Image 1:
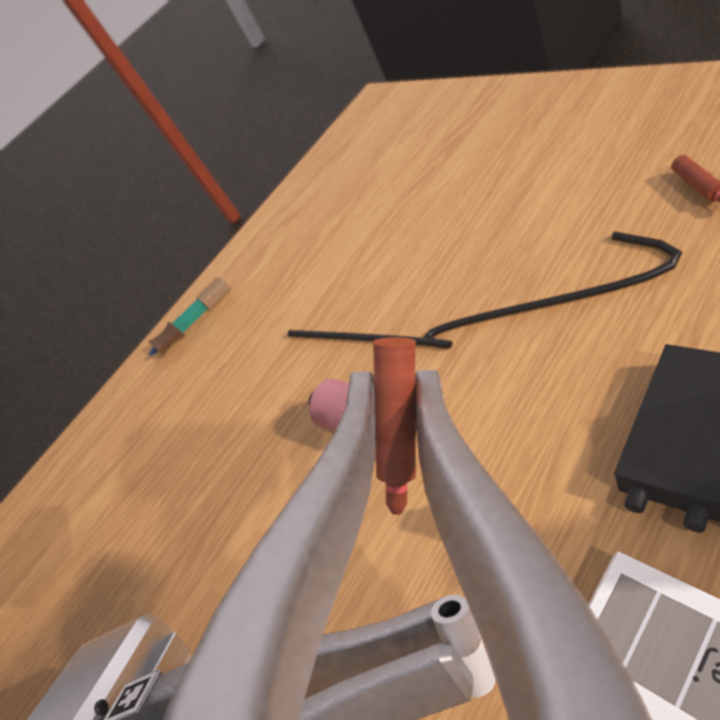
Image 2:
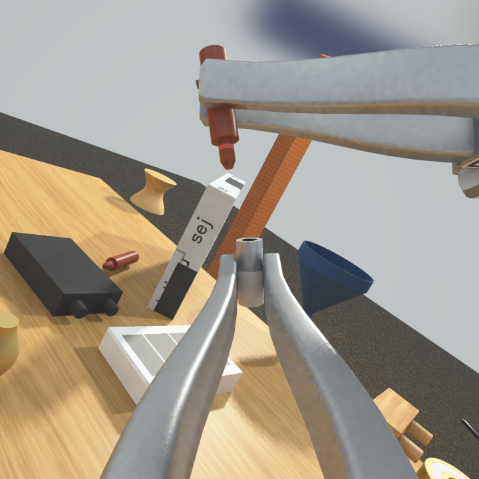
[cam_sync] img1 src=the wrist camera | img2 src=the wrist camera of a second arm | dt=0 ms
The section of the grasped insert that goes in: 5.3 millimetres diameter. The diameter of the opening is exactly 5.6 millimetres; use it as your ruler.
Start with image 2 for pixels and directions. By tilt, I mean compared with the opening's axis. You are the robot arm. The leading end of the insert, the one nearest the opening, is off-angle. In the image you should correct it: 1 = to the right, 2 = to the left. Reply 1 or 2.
2

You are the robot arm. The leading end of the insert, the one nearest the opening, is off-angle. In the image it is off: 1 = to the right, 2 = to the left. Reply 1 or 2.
1

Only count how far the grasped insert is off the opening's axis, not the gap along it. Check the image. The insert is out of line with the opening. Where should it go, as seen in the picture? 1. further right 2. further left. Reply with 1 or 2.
1

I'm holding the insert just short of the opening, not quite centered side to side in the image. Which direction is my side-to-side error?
Leftward.

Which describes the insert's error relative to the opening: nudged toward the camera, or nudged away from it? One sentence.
It's nudged toward the camera.

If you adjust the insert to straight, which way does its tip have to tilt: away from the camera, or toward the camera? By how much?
Away from the camera, 17 degrees
